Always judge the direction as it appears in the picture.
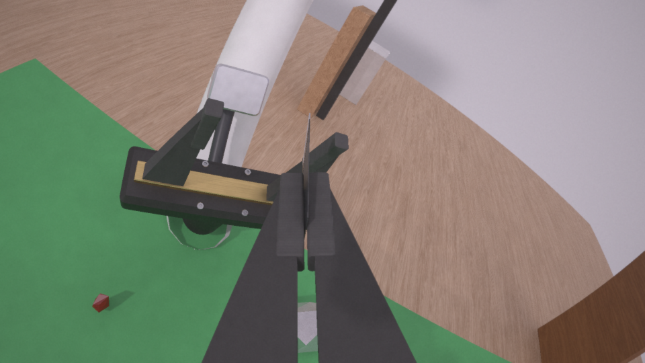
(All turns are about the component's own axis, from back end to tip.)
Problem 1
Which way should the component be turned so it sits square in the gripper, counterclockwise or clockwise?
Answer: counterclockwise
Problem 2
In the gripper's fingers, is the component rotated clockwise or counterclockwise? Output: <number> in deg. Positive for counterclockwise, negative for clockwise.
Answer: -5.9
